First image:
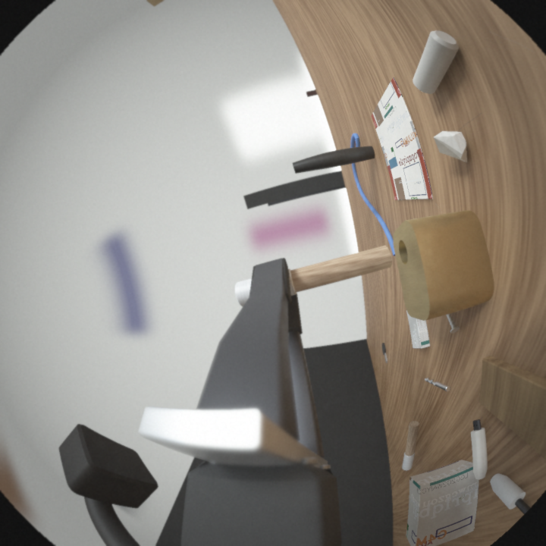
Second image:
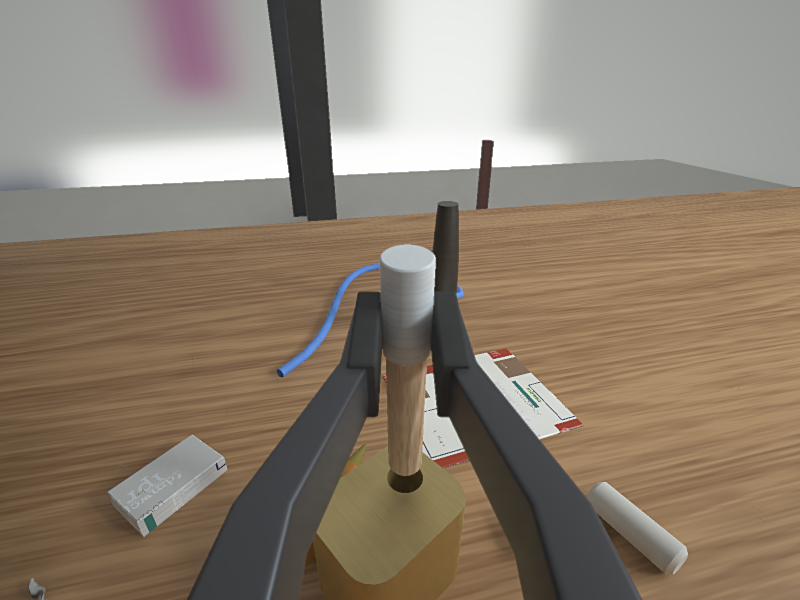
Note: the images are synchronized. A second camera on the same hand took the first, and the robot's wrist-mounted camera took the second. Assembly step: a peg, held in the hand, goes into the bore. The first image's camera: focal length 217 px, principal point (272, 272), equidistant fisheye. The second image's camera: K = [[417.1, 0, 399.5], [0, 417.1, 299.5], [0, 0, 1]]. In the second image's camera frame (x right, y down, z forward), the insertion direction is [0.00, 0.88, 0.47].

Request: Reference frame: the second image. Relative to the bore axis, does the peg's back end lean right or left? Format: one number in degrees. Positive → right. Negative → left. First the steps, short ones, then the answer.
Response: Tip at (405, 460)
50 mm back along its center line: (406, 365)
If it were straight, that would be at (405, 354)
The difference has a component of 0.6 px right
At about 3.08 px/mm, that's 0.6 / 3.08 = 0.2 mm
Its back end leans asin(0.2 / 50) = 0° that way
Answer: 0
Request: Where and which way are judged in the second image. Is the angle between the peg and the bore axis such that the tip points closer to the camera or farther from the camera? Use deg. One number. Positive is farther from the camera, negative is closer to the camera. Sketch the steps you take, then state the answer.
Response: If it were straight, the peg would be seen about 41° from end-on
It's seen about 34° from end-on
Its back end leans 41 - 34 = 7° closer to the camera, so its tip points farther from the camera
Answer: 7
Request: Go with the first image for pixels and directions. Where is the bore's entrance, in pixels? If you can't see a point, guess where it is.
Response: (403, 252)
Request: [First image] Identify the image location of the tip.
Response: (387, 256)
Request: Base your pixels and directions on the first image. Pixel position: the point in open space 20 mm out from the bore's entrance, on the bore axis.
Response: (371, 258)
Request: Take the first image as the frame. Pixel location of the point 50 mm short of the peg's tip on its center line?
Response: (304, 278)
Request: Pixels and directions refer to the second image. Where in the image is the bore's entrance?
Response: (405, 477)
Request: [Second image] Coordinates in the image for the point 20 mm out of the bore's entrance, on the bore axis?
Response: (405, 441)
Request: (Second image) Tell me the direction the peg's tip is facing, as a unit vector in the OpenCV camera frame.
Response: [0.00, 0.82, 0.57]
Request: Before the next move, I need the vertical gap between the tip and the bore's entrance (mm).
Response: 10.6 mm
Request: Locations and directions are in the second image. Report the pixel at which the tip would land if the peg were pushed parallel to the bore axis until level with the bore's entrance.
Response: (405, 479)
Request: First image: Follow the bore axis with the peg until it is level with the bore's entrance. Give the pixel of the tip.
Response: (403, 253)
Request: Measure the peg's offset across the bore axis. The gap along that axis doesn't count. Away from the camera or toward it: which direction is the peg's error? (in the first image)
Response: Toward the camera.
